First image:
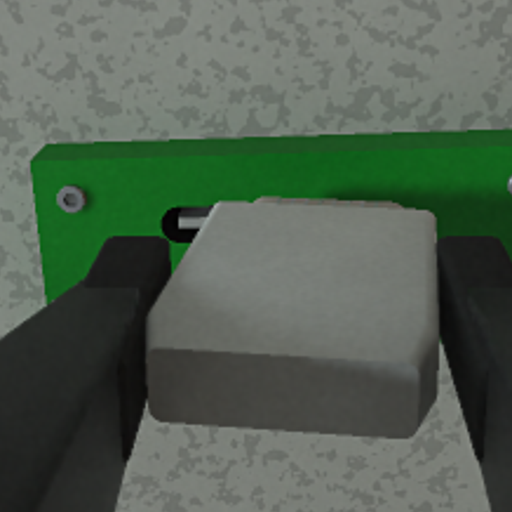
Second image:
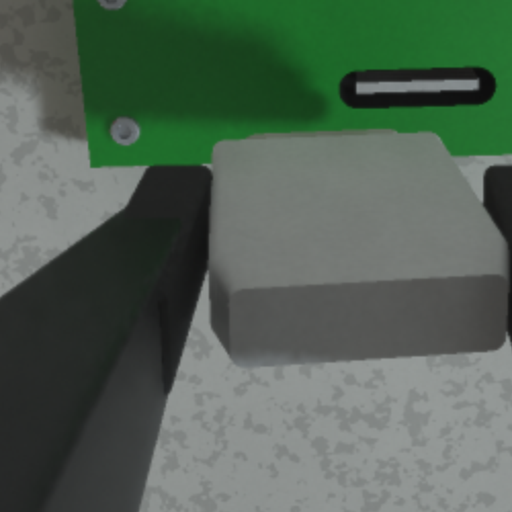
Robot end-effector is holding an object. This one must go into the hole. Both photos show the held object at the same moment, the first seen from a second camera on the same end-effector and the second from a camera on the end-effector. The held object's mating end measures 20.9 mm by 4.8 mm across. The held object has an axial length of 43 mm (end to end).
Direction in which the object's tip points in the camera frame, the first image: [0.12, -0.27, 0.95]

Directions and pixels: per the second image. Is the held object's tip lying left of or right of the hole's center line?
Left

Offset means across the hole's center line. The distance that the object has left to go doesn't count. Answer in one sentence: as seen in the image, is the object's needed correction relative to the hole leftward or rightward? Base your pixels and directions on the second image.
Its needed correction is rightward.
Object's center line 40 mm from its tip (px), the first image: (285, 374)
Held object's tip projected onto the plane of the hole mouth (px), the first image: (326, 190)
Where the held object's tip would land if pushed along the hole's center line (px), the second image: (324, 122)
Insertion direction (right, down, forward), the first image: [0.00, -0.27, 0.96]
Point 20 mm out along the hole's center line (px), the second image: (429, 136)
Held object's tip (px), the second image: (322, 148)

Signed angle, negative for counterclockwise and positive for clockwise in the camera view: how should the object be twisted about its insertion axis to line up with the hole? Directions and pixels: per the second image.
-1.9°

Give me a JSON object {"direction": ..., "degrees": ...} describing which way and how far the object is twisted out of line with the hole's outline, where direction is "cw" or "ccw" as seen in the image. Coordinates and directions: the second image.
{"direction": "cw", "degrees": 1.9}
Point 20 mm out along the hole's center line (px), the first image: (225, 282)
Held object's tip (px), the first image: (328, 216)

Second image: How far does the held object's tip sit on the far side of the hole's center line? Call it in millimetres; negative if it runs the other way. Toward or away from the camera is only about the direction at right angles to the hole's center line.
4.0
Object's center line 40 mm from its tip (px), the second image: (365, 302)
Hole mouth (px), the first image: (236, 223)
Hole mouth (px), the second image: (417, 87)

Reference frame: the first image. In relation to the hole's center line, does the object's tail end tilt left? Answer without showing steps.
Yes

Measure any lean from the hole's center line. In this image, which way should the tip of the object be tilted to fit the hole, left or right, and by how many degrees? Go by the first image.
Left, 7.0 degrees

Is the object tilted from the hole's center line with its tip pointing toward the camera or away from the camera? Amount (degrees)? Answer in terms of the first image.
Toward, 0.6 degrees
